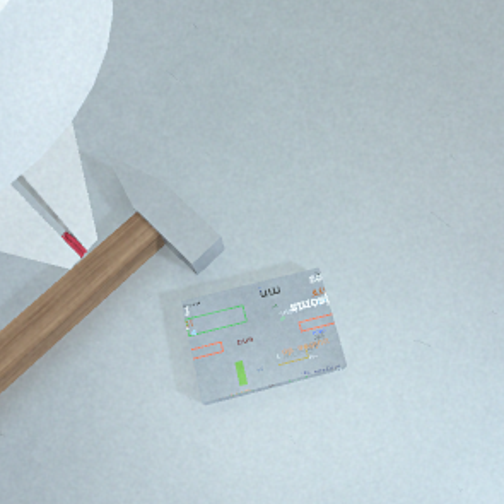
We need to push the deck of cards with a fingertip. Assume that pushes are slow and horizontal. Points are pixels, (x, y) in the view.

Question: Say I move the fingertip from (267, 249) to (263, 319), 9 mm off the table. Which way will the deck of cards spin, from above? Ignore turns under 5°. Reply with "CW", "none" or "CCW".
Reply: none
